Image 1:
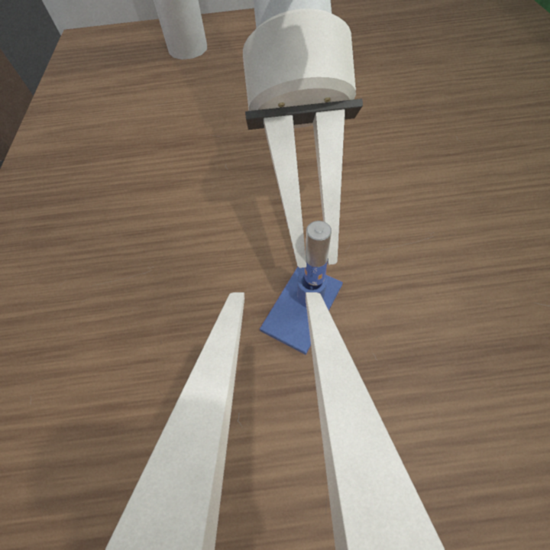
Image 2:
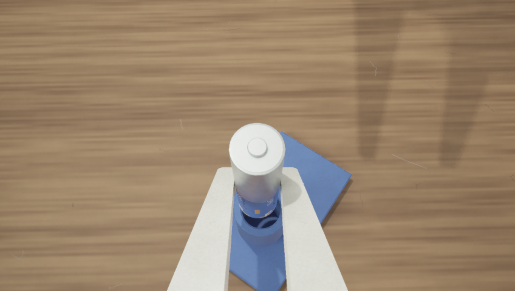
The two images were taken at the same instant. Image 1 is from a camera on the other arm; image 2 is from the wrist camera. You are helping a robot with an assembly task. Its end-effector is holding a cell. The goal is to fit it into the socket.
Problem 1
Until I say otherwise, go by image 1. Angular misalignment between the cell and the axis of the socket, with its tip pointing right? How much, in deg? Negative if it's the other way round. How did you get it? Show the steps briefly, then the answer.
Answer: Tip at (314, 276)
50 mm back along its center line: (317, 242)
If it were straight, that would be at (318, 243)
The difference has a component of 0.3 px left
At about 1.32 px/mm, that's 0.3 / 1.32 = 0.2 mm
Its tail end leans asin(0.2 / 50) = 0° that way
=> 0
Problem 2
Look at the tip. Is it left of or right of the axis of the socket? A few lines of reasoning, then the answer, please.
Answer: Tip at (314, 276), socket at (312, 280)
Gap along the axis ≈ 10.3 mm
Pushed straight in, it lands at (314, 282)
Its miss has a component of 2.3 px right
Scale that way ≈ 1.09 px/mm
Offset = 2.3 / 1.09 = 2.1 mm
=> right
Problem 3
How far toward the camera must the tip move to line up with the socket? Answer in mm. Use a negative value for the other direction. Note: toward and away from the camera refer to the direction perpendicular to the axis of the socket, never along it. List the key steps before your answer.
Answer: Image 1: tip at (314, 276), socket at (312, 280)
Image 2: tip at (257, 198), socket at (261, 208)
Let g be the gap along the axis, d the offset away from image 1's camera, and s the offset to the right in image 1
s ≈ 2.1 mm
In image 1 it looks 3.8 mm out along the axis: 0.5 g + 0.87 d - 0.01 s = 3.8
In image 2 it looks 4.4 mm out along the axis: 0.25 g - 0.95 d + 0.2 s = 4.4
Solving: g = 10.2 mm, d = -1.5 mm
=> -1.5
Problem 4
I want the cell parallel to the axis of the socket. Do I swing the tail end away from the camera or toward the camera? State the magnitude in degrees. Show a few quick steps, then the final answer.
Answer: If it were straight, the cell would be seen about 30° from end-on
It's seen about 32° from end-on
Its tail end leans 32 - 30 = 2° away from the camera, so its tip points toward the camera
=> toward, 2 degrees
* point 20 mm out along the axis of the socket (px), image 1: (313, 269)
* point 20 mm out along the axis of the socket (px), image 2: (261, 197)
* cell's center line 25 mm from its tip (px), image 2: (257, 183)
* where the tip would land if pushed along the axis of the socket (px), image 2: (257, 204)
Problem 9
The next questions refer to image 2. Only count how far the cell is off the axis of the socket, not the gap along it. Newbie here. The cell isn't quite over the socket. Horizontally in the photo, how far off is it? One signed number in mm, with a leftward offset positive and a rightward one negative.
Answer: +1.7 mm
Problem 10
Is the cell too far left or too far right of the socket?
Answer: left
